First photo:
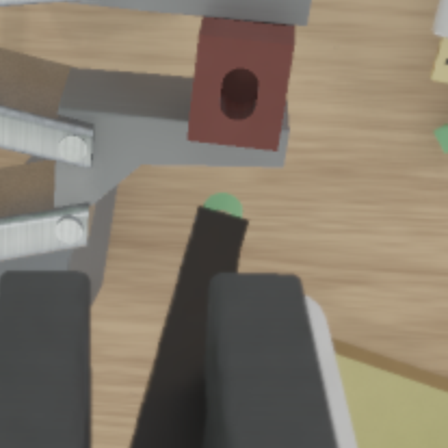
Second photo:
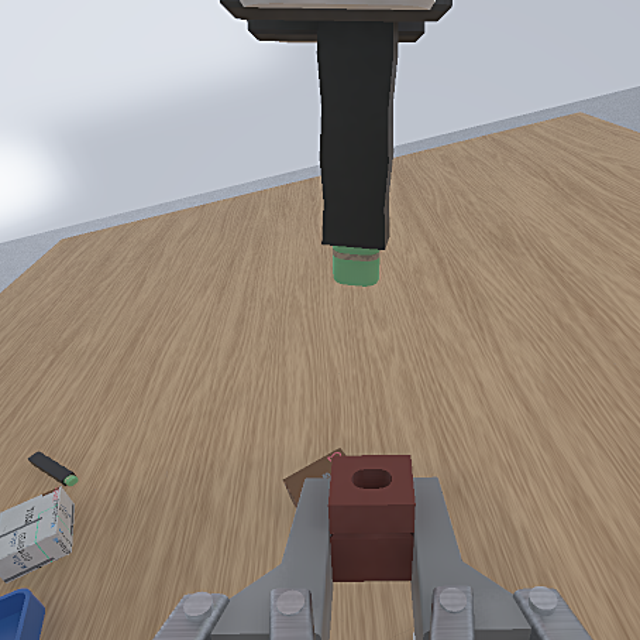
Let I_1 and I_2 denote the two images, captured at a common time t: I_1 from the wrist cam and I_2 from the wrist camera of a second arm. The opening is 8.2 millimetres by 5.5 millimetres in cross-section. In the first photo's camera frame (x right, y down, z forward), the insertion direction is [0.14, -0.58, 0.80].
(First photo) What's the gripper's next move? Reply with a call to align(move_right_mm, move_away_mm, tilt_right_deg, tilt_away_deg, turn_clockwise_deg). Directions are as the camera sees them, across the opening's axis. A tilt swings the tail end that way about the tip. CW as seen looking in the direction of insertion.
align(0.3, 2.4, 3, -2, -9)
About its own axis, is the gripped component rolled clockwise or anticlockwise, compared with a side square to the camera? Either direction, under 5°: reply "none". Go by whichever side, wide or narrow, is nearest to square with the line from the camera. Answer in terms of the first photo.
none
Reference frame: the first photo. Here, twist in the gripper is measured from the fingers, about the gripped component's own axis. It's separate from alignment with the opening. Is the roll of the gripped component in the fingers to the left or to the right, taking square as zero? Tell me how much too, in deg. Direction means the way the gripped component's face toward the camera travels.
11.8° right
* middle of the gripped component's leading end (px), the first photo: [220, 219]
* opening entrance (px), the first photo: [239, 94]
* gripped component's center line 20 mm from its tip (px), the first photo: [196, 313]
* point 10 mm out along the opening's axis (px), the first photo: [235, 122]
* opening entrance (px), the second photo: [371, 478]
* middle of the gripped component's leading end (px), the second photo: [356, 279]
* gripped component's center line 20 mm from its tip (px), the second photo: [357, 151]
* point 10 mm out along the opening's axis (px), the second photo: [371, 439]
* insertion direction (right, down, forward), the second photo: [-0.01, 0.87, 0.49]
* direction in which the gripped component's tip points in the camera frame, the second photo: [-0.04, 0.84, 0.54]
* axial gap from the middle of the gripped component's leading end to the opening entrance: 44 mm
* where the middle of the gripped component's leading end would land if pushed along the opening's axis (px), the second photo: [359, 479]
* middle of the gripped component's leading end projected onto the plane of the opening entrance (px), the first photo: [239, 78]
